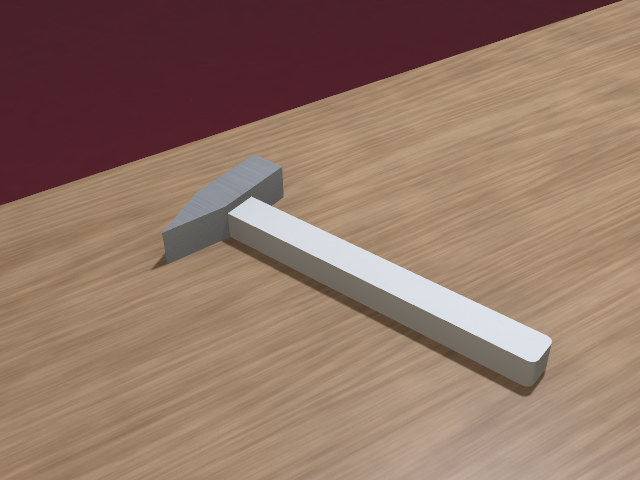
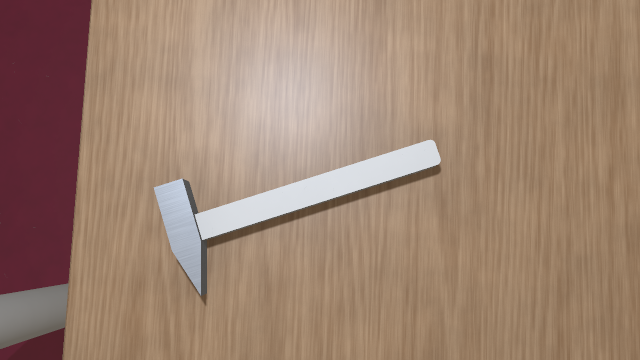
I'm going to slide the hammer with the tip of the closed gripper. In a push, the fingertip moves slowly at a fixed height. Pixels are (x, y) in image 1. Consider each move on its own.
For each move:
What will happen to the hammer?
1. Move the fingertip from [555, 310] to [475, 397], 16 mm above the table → It slides, and turns clockwise by about 20° (seen from above).
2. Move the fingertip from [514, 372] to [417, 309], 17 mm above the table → It slides along with almost no turn.
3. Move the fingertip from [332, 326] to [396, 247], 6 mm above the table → It slides, and turns counterclockwise by about 30° (seen from above).
